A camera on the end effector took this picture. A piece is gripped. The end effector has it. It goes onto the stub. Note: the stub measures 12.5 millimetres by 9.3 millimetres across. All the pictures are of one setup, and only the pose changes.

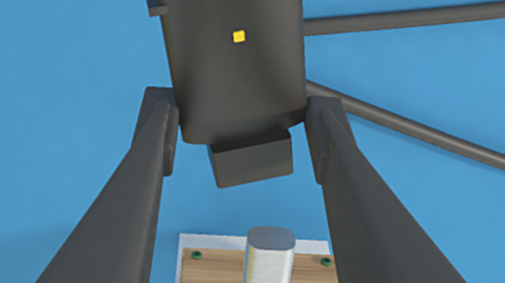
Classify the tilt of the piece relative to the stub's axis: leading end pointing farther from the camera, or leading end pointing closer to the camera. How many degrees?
Farther, 5.1 degrees
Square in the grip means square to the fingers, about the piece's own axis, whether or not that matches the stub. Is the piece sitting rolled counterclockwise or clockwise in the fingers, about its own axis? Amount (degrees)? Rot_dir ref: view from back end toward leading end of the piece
Counterclockwise, 11.1 degrees
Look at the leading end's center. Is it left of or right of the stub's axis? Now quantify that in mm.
Left, 7.6 mm
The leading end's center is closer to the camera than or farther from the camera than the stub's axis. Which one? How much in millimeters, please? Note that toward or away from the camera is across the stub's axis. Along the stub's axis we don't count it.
Farther, 1.2 mm

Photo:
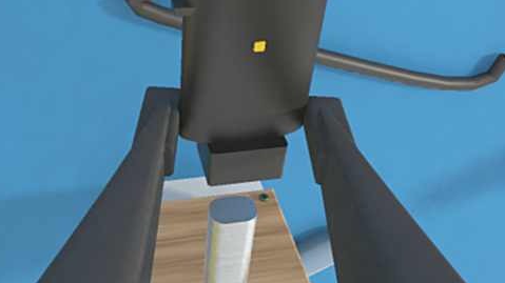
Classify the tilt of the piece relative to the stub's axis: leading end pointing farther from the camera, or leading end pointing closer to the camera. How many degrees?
Farther, 0.4 degrees
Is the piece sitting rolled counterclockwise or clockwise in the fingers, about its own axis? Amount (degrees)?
Counterclockwise, 13.8 degrees
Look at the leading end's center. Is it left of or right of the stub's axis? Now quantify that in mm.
0.0 mm
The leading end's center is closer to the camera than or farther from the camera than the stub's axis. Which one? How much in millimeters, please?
0.0 mm

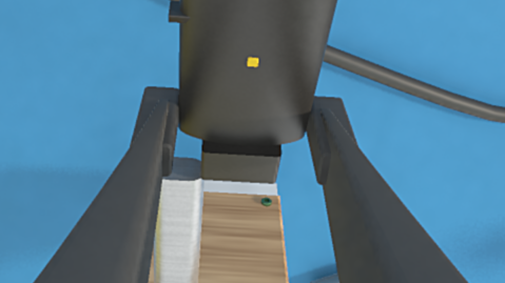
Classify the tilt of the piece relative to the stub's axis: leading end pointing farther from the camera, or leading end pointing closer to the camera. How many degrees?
Farther, 13.6 degrees
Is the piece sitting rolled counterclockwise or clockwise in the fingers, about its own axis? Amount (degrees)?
0.0 degrees
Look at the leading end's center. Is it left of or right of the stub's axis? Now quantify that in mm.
Right, 14.3 mm
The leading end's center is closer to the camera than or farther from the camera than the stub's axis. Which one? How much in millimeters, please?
Farther, 2.3 mm

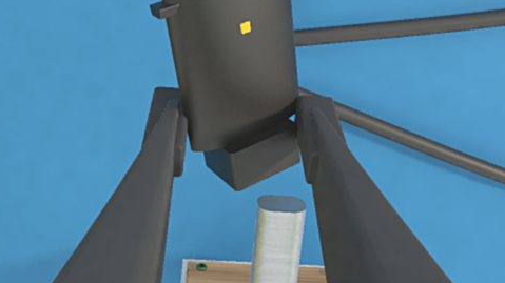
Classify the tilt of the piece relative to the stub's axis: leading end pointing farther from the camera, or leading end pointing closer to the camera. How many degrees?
Farther, 10.7 degrees
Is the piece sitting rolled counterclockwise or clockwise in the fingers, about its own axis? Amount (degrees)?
Counterclockwise, 31.3 degrees
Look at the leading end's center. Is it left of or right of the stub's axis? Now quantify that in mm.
Left, 8.1 mm
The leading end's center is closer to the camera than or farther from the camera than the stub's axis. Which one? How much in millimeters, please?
Closer, 6.8 mm

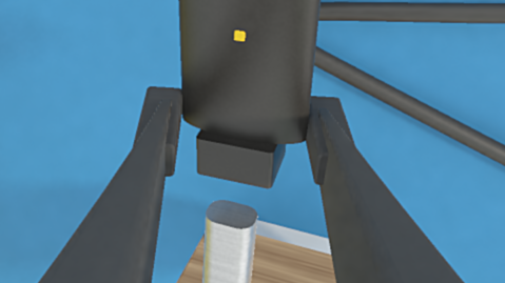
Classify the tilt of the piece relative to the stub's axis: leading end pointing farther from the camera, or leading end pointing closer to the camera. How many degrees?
Farther, 3.0 degrees
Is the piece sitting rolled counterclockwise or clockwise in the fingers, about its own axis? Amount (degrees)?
Clockwise, 17.3 degrees
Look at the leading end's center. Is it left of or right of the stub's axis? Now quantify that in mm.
Right, 1.6 mm
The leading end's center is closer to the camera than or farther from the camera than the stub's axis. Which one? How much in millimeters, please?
Farther, 5.5 mm

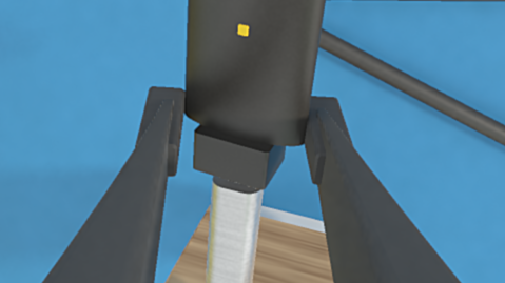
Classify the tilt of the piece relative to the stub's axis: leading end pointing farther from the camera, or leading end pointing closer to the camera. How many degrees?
Farther, 0.6 degrees
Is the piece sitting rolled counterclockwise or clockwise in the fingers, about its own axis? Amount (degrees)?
Clockwise, 23.1 degrees
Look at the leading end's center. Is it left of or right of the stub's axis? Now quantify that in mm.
Left, 0.1 mm
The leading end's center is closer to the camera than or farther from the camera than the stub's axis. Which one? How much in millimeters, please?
0.0 mm

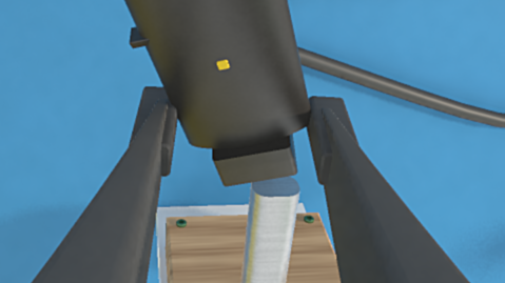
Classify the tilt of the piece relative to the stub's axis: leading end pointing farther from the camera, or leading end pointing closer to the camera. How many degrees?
Farther, 20.0 degrees
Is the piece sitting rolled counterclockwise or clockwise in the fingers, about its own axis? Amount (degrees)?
Counterclockwise, 2.8 degrees
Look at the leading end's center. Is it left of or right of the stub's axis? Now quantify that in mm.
Left, 5.2 mm
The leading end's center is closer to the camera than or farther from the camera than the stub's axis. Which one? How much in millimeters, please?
Closer, 2.9 mm

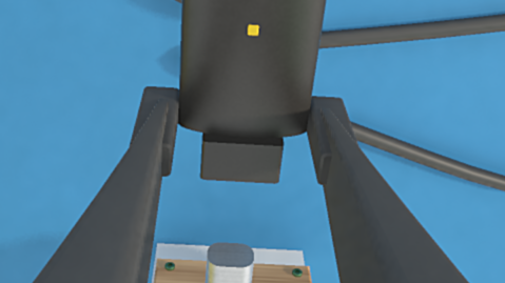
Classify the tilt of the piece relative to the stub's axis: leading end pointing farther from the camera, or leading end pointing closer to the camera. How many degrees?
0.0 degrees
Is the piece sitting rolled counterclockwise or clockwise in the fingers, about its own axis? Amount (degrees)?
0.0 degrees
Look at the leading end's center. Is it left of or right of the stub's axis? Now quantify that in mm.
0.0 mm
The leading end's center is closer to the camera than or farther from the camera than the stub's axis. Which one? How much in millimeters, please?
0.0 mm
